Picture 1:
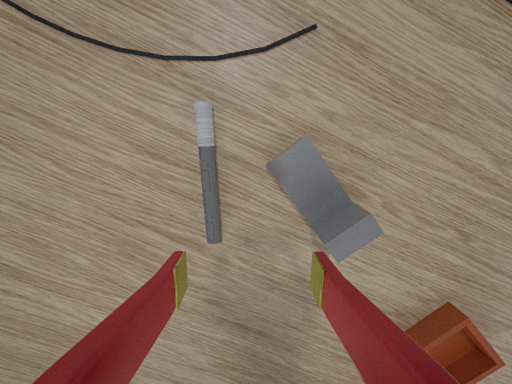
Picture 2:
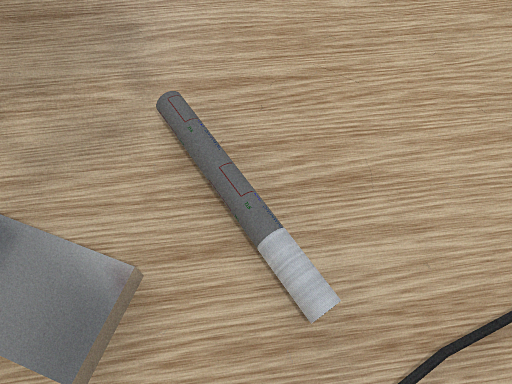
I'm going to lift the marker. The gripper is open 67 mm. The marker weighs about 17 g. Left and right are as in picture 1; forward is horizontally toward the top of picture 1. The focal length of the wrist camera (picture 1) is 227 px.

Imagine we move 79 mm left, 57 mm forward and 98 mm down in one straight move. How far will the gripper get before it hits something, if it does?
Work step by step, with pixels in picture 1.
Path of the gripper's tip: (249, 269) to (161, 153)
Height above the table: 125 mm to 28 mm
Nothing is in the way.
Answer: All the way

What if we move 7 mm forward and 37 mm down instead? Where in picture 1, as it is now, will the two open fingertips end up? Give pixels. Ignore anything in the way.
(201, 230) and (297, 231)

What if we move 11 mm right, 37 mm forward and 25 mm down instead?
(213, 191) and (322, 192)
